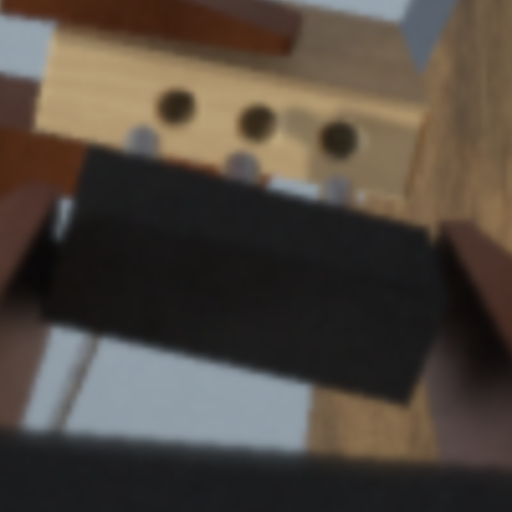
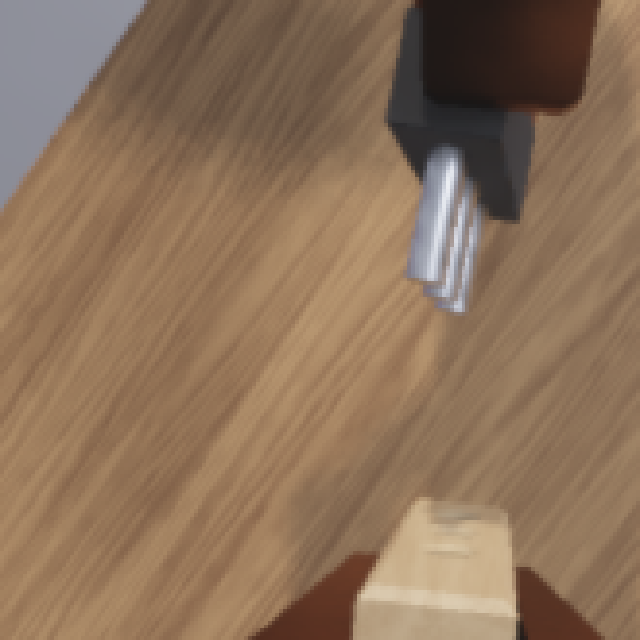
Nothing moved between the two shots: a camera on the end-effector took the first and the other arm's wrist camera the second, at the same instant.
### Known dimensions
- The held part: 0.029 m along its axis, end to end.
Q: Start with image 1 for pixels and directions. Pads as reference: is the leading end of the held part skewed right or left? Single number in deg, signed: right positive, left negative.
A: -3

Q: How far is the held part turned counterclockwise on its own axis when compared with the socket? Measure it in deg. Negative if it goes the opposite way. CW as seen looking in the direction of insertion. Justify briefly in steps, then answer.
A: Across its leading end, its midline runs from [124, 139] to [353, 198]
Matched to the socket, that would run from [122, 149] to [356, 188]
So it's rolled about 5° clockwise
So: -5

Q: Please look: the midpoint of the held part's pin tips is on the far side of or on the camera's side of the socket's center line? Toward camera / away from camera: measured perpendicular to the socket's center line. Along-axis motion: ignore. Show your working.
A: Image 1: leading end at [240, 169], socket at [259, 125]
Image 2: leading end at [439, 298], socket at [453, 530]
Let g be the gap along the axis, d the offset away from image 1's camera, and s the offset to the right in image 1
s ≈ -2.2 mm
In image 1 it looks 5.2 mm out along the axis: 0.34 g + 0.94 d + 0.02 s = 5.2
In image 2 it looks 28.8 mm out along the axis: 0.98 g + 0.02 d + 0.19 s = 28.8
Solving: g = 29.9 mm, d = -5.2 mm
So: camera's side

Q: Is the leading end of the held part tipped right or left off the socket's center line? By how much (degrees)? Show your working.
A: Leading end at [240, 169]
20 mm back along its center line: [244, 260]
If it were straight, that would be at [235, 244]
The difference has a component of 10.1 px right
At about 9.85 px/mm, that's 10.1 / 9.85 = 1.0 mm
Its rear end leans asin(1.0 / 20) = 3° that way, so its leading end points left
So: 3 deg left

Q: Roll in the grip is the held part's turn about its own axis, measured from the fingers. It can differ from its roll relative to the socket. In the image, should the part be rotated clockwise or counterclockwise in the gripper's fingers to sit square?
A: counterclockwise

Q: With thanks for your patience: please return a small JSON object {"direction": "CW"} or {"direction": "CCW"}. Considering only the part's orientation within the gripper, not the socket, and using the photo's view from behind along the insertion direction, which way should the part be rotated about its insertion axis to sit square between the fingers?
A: {"direction": "CCW"}

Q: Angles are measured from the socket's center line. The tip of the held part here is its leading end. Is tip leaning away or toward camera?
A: toward

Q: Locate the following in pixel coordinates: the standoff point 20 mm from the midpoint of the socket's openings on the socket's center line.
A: [258, 179]

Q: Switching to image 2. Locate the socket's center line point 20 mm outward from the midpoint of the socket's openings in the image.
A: [469, 379]

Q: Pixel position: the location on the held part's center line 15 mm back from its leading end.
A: [461, 185]

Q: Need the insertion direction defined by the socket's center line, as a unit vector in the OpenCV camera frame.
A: [-0.11, 0.99, 0.00]

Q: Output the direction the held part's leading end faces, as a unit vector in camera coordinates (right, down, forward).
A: [-0.19, 0.98, -0.06]

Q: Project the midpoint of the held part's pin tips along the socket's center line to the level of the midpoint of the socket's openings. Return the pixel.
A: [414, 530]

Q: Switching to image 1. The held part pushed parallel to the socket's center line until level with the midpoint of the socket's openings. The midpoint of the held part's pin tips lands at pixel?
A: [246, 90]

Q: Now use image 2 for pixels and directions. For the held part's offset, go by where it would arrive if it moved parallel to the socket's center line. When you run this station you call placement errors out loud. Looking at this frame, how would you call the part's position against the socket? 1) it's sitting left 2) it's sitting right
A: 1
